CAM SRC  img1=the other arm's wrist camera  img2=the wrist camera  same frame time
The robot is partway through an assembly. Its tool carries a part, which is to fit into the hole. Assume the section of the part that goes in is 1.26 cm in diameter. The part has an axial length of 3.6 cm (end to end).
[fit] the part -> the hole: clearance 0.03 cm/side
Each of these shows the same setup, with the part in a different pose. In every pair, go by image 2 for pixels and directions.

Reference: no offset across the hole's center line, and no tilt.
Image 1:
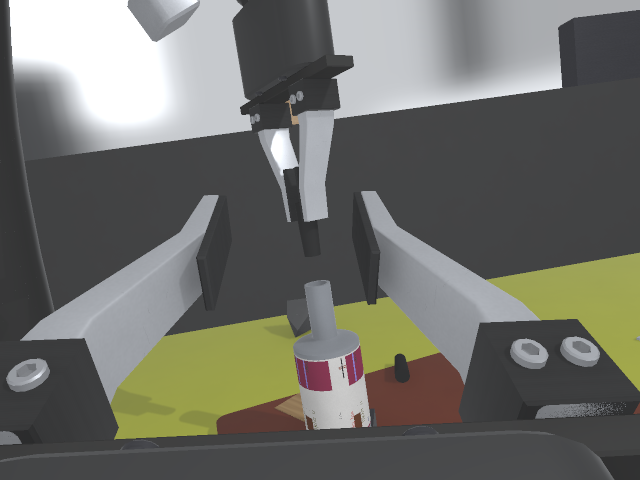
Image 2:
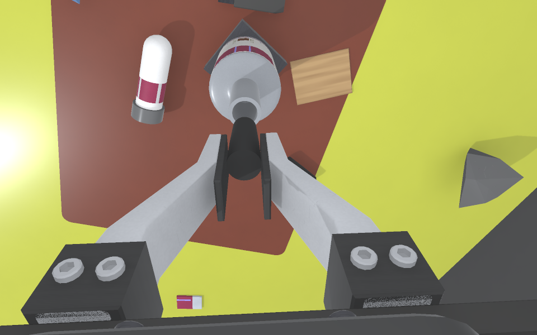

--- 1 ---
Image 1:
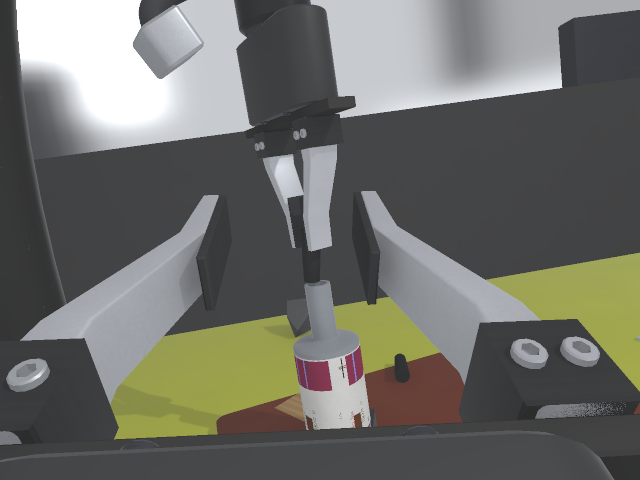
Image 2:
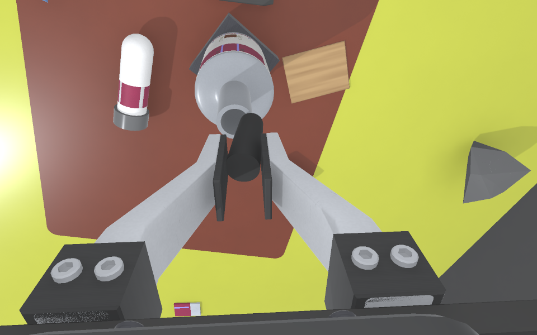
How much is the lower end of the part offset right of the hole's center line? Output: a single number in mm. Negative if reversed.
+7.6
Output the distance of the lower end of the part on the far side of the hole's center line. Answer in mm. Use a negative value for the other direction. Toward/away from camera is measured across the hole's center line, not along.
+0.7
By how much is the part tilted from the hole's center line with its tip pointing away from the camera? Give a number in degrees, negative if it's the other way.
-4
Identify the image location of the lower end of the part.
(251, 123)
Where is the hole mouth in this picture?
(235, 122)

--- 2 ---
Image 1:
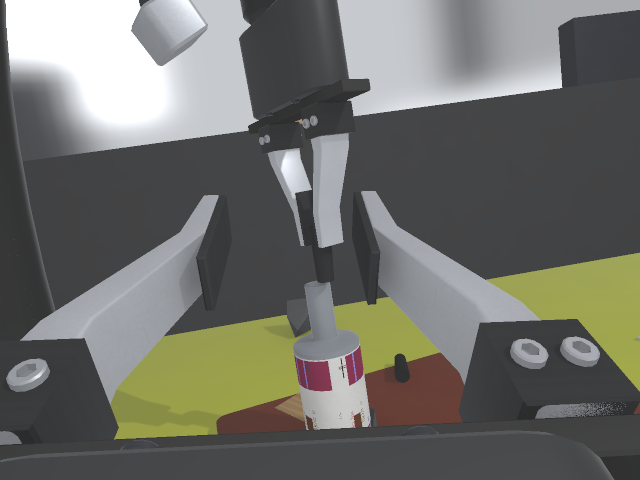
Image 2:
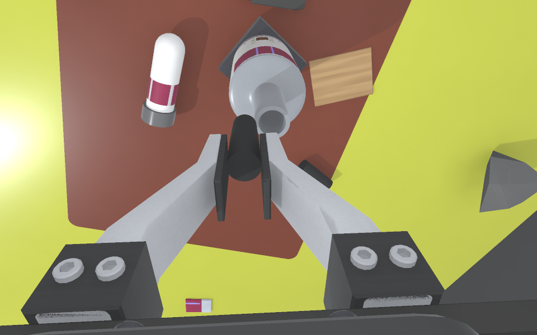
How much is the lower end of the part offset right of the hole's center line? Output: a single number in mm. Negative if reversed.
-13.1
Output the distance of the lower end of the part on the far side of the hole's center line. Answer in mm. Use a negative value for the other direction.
-1.6
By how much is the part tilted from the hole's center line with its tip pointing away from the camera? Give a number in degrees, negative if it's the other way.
-2
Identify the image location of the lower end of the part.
(244, 125)
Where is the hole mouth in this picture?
(272, 123)

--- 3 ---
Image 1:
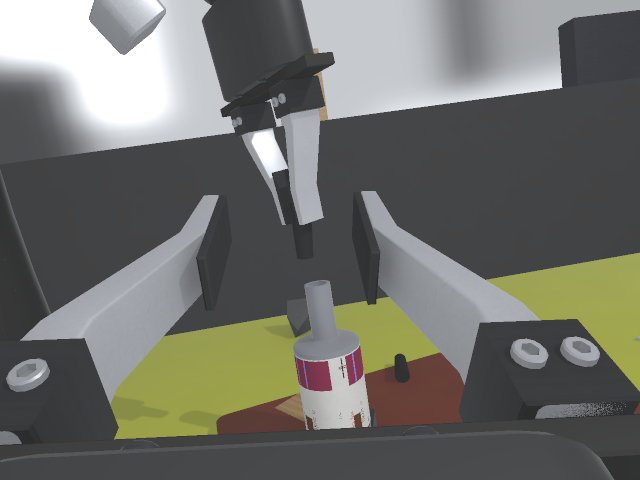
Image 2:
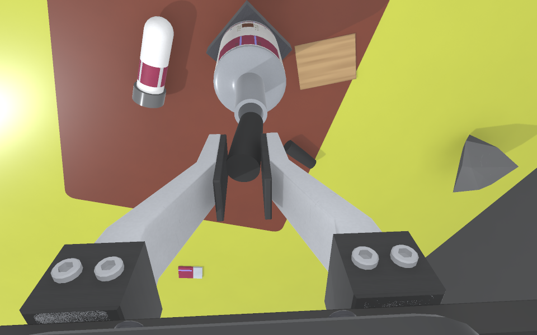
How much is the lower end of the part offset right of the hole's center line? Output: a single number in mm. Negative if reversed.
+0.2
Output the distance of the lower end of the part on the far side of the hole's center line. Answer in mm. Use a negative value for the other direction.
-5.8
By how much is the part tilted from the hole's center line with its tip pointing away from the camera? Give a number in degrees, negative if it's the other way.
0
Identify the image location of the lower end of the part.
(251, 122)
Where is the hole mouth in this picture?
(250, 114)
